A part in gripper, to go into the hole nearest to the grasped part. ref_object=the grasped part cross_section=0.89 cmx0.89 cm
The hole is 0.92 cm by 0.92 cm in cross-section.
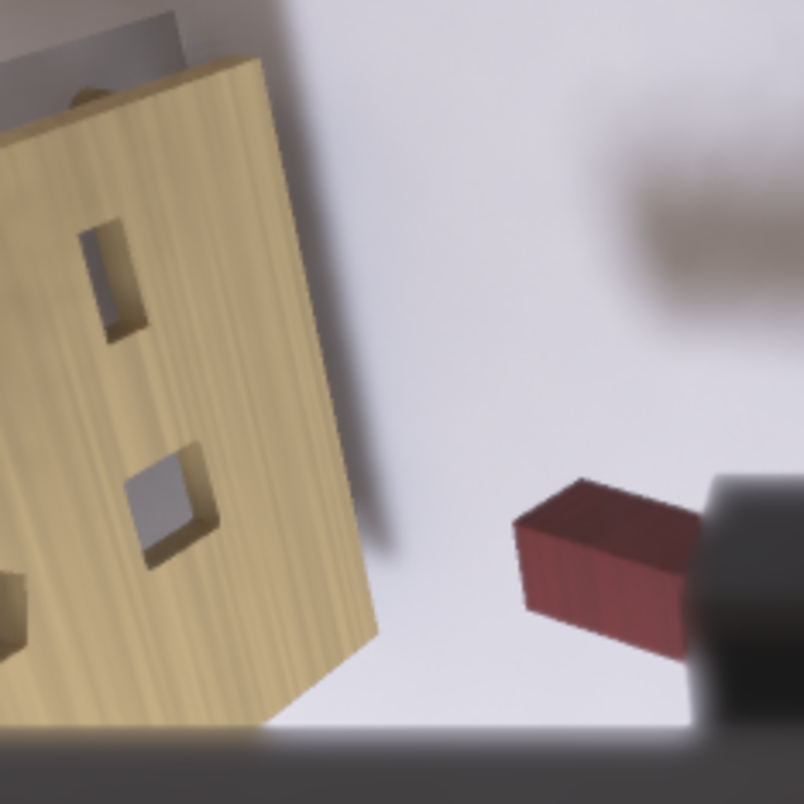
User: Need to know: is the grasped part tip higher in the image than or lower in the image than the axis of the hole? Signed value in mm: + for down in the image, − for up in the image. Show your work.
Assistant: Leading end at [553, 543], hole at [174, 504]
Gap along the axis ≈ 37.1 mm
Pushed straight in, it lands at [209, 468]
Its miss has a component of 43.2 px up in the image
Scale that way ≈ 11.04 px/mm
Offset = 43.2 / 11.04 = 3.9 mm
Final answer: -3.9
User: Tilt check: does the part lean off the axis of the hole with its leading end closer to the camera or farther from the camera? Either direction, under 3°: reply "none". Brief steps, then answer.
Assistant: If it were straight, the part would be seen about 58° from end-on
It's seen about 52° from end-on
Its rear end leans 58 - 52 = 6° closer to the camera, so its leading end points farther from the camera
Final answer: farther
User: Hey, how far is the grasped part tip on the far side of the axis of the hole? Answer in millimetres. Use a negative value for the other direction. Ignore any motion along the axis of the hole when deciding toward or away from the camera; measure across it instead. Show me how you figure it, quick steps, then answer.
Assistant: Leading end at [553, 543], hole at [174, 504]
Gap along the axis ≈ 37.1 mm
Pushed straight in, it lands at [209, 468]
Its miss has a component of 24.9 px farther from the camera
Scale that way ≈ 8.18 px/mm
Offset = 24.9 / 8.18 = 3.0 mm
Final answer: 3.0
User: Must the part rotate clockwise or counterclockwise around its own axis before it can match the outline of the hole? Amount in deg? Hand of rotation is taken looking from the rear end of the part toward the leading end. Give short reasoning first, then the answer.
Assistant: Across its leading end, its midline runs from [546, 497] to [560, 588]
Matched to the hole, that would run from [546, 497] to [560, 588]
So it's rolled about 0°
Final answer: 0°
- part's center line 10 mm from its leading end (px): [646, 572]
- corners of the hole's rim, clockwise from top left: [122, 482], [199, 437], [222, 525], [147, 573]
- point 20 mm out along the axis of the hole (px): [355, 546]
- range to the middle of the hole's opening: 17.3 cm
